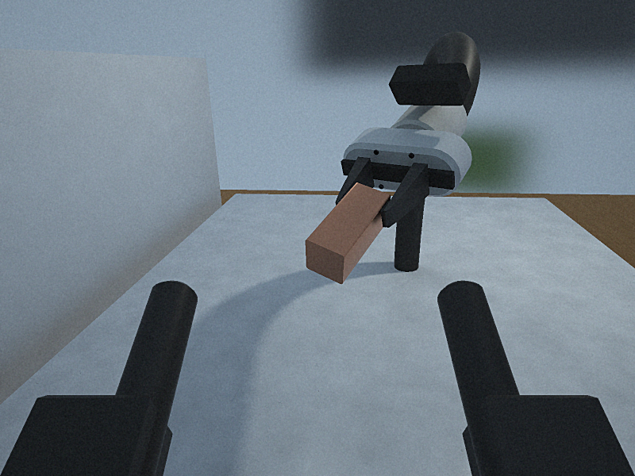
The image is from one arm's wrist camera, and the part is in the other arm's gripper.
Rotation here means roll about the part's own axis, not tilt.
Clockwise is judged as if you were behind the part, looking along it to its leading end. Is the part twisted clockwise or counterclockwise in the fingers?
Counterclockwise
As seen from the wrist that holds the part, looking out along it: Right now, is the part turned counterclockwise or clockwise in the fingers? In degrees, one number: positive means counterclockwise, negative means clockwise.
14.0
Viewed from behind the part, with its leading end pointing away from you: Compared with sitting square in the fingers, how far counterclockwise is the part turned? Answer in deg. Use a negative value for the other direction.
14.0
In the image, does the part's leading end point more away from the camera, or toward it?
Toward
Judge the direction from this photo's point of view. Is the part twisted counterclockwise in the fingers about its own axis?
No
